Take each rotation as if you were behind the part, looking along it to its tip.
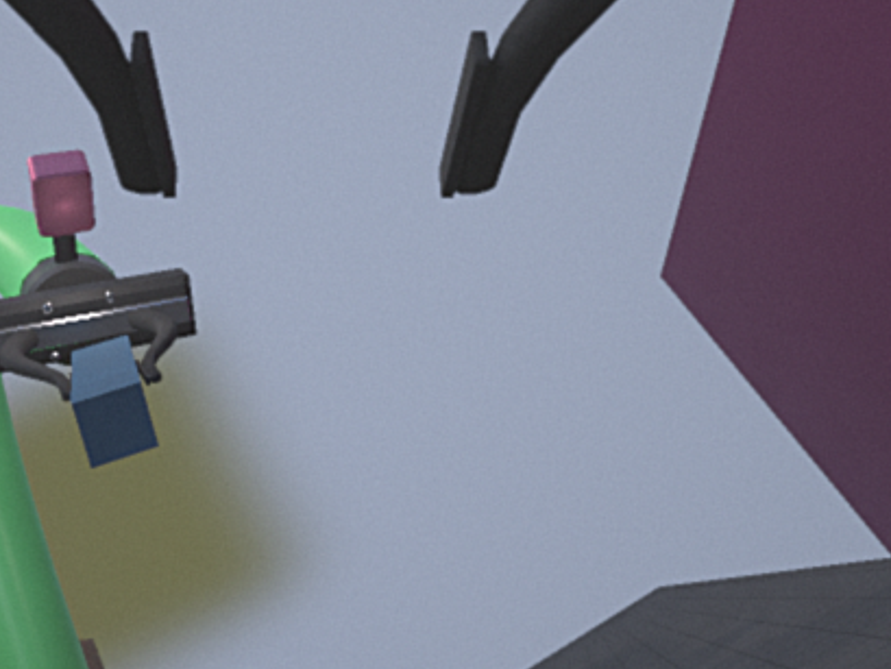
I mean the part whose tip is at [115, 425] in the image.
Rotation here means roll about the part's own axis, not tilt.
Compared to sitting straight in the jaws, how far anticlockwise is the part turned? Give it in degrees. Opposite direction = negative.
-8
